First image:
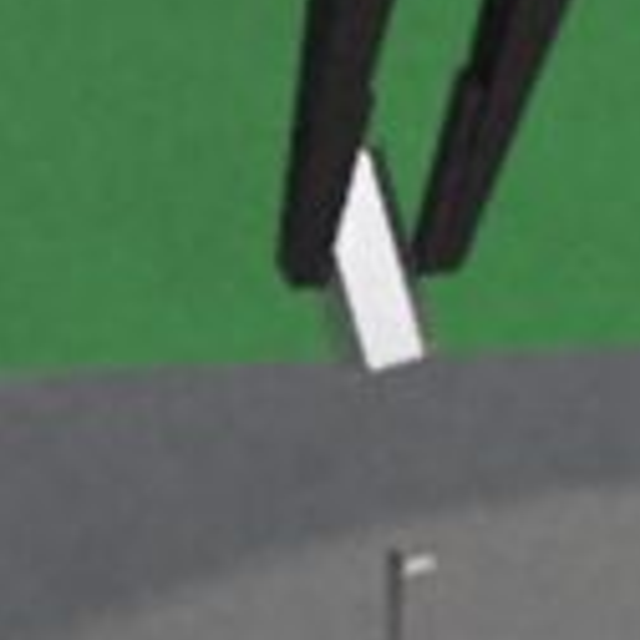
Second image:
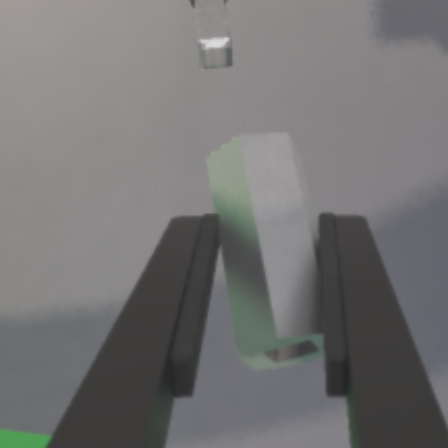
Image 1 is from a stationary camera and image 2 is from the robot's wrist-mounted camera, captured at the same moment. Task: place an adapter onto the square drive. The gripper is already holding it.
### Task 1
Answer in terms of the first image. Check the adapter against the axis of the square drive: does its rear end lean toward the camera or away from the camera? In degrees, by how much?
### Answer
Away, 24.3°
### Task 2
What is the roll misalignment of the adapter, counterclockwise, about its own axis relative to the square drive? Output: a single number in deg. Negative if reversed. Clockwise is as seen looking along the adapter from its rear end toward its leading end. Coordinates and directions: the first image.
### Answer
17.9
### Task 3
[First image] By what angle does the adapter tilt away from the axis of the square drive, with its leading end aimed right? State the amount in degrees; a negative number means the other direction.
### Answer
15.6
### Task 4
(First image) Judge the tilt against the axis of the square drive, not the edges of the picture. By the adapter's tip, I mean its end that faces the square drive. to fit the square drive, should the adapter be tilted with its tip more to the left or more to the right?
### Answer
left
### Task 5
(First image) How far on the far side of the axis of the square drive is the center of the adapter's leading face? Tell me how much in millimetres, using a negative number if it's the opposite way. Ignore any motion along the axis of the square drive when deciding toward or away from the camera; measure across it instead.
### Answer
-1.9
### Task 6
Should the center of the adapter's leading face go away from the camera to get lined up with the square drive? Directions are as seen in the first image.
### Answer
Yes
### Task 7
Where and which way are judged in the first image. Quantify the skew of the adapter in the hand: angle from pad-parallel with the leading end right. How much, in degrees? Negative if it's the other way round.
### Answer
11.2
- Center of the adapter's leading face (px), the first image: (389, 359)
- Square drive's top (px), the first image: (412, 552)
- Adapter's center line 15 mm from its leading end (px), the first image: (361, 261)
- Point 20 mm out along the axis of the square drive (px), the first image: (412, 441)
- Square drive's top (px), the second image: (215, 56)
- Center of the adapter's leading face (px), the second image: (253, 154)
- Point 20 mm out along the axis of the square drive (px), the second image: (222, 108)
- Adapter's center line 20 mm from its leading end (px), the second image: (277, 275)
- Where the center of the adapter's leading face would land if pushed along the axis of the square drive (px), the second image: (236, 54)
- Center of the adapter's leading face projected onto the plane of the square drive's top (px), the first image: (388, 559)
